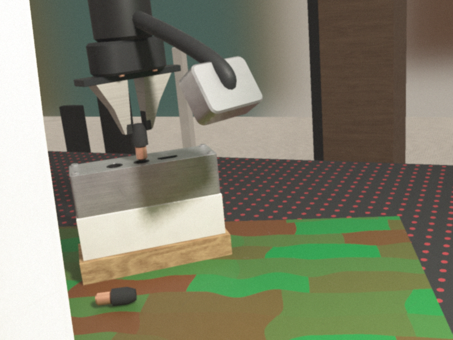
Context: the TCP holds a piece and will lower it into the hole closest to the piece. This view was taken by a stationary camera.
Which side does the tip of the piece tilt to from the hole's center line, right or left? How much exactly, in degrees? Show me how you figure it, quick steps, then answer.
Tip at (142, 159)
30 mm back along its center line: (138, 128)
If it were straight, that would be at (138, 128)
The difference has a component of 0.0 px right
At about 1.09 px/mm, that's 0.0 / 1.09 = 0.0 mm
Its upper end leans asin(0.0 / 30) = 0° that way
So: 0 deg
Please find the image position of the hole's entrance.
(141, 161)
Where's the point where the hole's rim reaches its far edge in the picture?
(141, 160)
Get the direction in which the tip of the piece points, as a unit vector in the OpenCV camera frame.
[0.08, 0.95, 0.29]
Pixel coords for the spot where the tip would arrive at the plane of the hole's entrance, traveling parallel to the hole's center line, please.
(142, 161)
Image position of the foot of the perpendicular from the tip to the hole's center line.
(141, 159)
